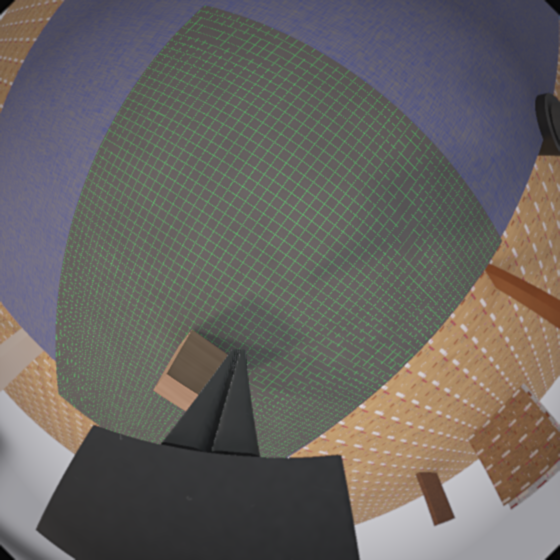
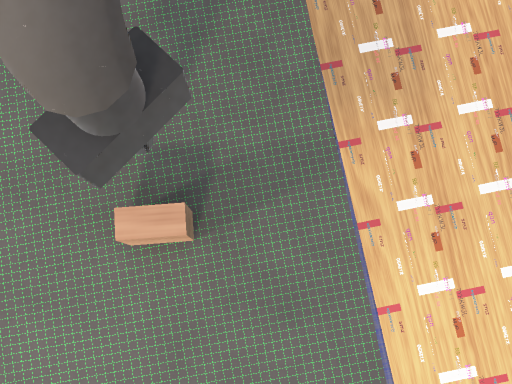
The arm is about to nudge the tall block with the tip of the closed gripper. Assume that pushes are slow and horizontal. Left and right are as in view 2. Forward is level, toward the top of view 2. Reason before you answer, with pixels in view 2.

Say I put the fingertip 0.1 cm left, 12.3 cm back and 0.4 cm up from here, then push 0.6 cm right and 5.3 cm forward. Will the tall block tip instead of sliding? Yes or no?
Center of mass: [156, 225]
Path: [140, 289] to [149, 227]
The push is 5.9 cm up, and the edge of the base is 1.5 cm past the center of mass.
Tipping takes table friction over about 0.3, and most tables have more.
Answer: Yes
